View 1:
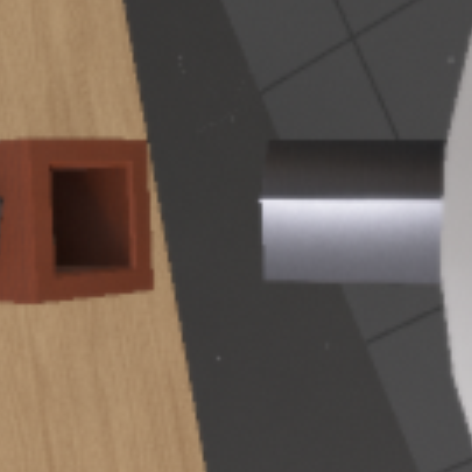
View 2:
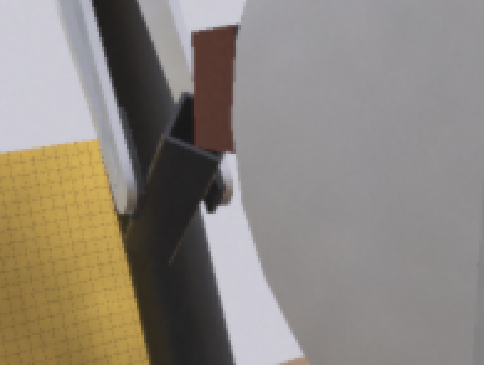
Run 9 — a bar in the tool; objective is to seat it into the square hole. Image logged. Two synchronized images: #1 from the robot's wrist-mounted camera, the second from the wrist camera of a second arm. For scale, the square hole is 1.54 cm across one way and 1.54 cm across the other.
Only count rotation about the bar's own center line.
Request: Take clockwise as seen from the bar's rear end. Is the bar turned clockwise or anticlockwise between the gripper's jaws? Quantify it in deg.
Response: 32.8° anticlockwise
